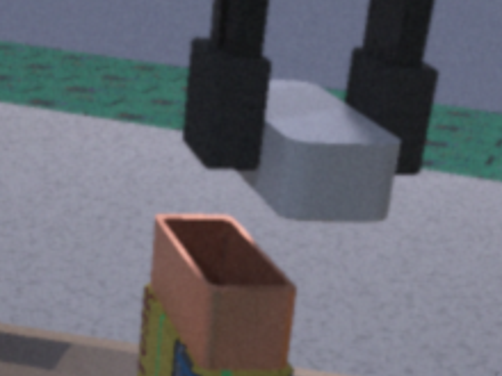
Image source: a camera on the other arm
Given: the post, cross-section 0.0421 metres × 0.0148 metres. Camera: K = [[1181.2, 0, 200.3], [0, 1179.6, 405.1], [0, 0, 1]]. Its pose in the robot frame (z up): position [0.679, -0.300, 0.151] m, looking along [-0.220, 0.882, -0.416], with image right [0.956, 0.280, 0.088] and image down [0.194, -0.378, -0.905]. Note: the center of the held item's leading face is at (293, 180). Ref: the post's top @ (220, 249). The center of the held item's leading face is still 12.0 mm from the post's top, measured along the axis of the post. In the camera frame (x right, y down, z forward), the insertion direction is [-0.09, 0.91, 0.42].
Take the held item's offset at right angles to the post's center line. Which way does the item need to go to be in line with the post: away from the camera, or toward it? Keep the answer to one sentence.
It needs to go toward the camera.
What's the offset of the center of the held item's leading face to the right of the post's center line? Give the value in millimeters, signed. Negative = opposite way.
+11.0
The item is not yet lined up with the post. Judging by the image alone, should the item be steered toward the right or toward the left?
Toward the left
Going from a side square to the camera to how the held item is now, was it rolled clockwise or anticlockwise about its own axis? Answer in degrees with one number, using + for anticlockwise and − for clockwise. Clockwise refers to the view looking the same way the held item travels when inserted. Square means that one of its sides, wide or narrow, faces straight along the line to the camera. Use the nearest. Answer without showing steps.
+20
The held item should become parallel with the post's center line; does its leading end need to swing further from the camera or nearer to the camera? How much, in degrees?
Nearer, 1°
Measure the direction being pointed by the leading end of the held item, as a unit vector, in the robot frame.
[-0.01, 0.02, -1.00]
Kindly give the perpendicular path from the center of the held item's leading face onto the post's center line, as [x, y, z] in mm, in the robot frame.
[-9.7, -6.9, 0.0]
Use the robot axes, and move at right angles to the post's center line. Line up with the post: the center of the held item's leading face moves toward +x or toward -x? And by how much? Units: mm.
-x, 9.7 mm
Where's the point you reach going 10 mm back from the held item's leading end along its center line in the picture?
(301, 121)
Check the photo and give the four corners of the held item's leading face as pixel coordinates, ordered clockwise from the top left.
(208, 144), (303, 146), (395, 223), (281, 221)
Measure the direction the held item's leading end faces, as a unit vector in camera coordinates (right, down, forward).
[-0.09, 0.89, 0.44]
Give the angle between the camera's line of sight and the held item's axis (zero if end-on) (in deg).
75°
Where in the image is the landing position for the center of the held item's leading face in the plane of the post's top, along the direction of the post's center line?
(285, 248)
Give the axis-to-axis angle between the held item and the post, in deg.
1°
